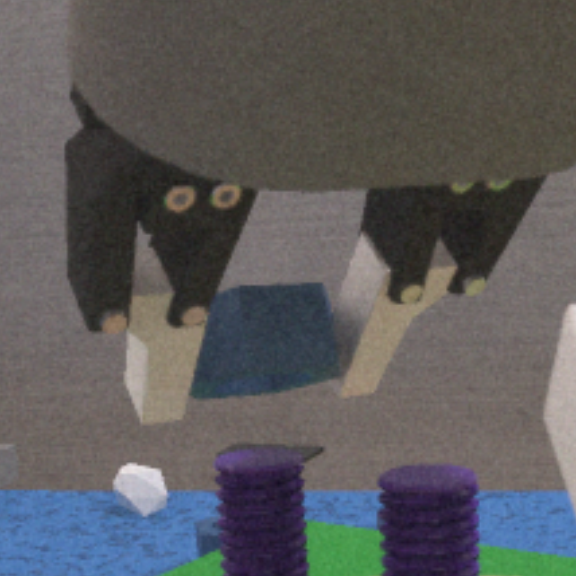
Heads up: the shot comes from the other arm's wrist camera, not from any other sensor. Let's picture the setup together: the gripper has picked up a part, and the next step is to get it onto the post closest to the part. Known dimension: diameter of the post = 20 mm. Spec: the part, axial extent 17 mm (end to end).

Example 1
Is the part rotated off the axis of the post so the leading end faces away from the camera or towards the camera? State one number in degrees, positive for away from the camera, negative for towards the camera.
-18
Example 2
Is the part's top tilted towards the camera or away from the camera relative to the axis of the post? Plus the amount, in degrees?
18° away
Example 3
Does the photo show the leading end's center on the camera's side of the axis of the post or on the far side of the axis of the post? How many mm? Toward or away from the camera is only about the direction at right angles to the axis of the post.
Unclear from this view: somewhere between 9 mm to the camera's side and 3 mm to the far side. A closer look or another angle would help.
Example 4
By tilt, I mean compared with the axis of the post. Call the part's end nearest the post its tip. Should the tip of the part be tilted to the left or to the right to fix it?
The tip should be tilted to the left.
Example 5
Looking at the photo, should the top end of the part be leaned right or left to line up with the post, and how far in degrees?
Right, 4°
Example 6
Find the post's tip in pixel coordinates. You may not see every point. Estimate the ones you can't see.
(258, 457)
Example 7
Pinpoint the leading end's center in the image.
(262, 383)
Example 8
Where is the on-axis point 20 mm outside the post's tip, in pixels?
(252, 365)
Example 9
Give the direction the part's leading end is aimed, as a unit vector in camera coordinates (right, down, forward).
[0.13, 0.98, -0.12]
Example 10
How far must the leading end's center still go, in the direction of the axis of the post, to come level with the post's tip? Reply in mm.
17 mm
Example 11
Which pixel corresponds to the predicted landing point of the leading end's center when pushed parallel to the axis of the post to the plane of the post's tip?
(267, 460)
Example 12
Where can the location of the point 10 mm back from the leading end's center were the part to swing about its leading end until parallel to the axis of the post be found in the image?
(259, 336)
